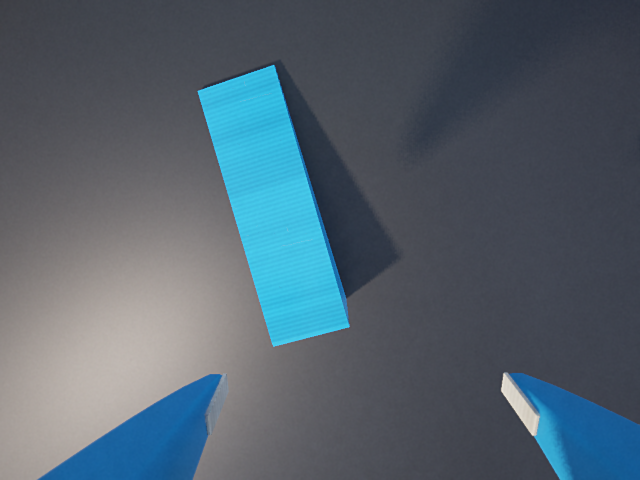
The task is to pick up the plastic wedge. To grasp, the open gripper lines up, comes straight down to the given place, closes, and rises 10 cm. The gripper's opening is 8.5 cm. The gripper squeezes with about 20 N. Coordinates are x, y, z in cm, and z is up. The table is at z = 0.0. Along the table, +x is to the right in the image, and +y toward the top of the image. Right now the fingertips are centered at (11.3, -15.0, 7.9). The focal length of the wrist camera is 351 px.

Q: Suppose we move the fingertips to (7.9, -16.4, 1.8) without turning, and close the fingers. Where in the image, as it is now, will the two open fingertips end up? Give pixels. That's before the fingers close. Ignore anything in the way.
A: (197, 323) and (369, 322)

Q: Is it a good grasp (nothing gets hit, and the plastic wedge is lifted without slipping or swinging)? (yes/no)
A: no

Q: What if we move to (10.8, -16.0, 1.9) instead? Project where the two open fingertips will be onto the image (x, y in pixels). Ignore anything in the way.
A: (254, 318) and (430, 316)

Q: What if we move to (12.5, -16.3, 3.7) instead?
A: (284, 343) and (479, 342)

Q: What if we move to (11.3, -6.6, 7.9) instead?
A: (204, 94) and (550, 85)

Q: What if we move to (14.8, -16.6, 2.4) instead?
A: (336, 335) and (517, 334)

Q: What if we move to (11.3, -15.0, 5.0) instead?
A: (248, 333) and (465, 332)

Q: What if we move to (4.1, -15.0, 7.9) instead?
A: (3, 378) and (269, 378)
